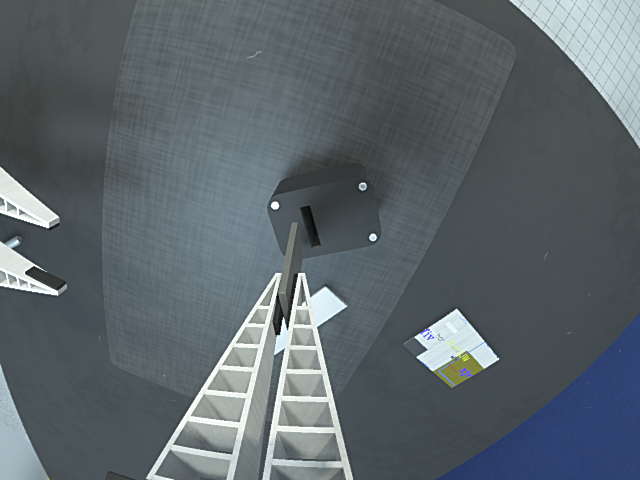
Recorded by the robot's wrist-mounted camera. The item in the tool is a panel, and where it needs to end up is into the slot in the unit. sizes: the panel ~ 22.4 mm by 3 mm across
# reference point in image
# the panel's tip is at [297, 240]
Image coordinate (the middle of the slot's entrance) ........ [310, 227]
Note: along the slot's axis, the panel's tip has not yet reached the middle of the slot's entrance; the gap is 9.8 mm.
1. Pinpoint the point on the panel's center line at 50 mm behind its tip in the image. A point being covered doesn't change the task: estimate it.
[286, 307]
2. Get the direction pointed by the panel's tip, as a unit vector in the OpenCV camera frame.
[0.04, -0.56, 0.83]
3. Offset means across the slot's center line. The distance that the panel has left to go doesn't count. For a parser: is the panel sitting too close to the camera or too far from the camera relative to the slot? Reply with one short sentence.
It is too far from the camera.
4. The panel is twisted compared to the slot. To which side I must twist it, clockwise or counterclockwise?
Counterclockwise
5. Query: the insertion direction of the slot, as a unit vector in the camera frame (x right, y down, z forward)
[0.05, -0.45, 0.89]
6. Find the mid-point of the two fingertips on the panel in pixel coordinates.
[291, 279]
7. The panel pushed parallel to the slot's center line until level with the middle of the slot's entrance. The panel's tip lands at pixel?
[299, 232]
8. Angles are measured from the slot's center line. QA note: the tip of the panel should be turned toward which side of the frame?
Right
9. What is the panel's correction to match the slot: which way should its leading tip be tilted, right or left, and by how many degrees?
Right, 2 degrees
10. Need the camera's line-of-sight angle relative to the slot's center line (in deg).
25°
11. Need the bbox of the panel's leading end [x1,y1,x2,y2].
[292, 222, 302, 257]
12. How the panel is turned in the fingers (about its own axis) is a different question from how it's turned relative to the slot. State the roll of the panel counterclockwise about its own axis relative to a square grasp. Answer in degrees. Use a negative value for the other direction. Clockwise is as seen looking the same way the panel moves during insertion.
2
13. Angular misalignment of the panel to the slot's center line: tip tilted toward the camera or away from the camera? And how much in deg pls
toward, 7°
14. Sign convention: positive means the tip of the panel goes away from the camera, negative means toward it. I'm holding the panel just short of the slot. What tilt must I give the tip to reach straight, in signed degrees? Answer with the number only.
7
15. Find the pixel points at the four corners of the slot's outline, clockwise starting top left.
[300, 208], [309, 206], [320, 245], [311, 247]
